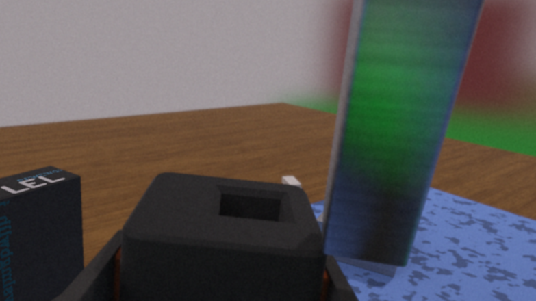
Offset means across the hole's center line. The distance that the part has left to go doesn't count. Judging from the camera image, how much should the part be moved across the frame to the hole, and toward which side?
23.5 mm toward the left

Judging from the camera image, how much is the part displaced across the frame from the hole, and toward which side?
23.5 mm toward the right

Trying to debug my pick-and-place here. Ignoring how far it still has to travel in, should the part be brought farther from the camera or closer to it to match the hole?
Farther

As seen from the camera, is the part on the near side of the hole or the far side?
near

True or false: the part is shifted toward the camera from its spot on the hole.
True

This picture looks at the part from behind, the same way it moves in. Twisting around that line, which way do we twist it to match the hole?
Counterclockwise.

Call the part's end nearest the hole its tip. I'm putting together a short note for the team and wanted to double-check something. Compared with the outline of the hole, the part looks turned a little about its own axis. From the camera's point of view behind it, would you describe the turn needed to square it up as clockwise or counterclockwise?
Counterclockwise

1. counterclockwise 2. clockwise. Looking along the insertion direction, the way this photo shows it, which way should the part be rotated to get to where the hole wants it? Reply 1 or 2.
1

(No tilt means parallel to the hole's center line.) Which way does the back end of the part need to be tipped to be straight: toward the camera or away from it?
The back end needs to be tipped away from the camera.

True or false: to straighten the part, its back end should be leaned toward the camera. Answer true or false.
false

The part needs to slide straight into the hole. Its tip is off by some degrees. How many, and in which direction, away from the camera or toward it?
17 degrees, away from the camera.
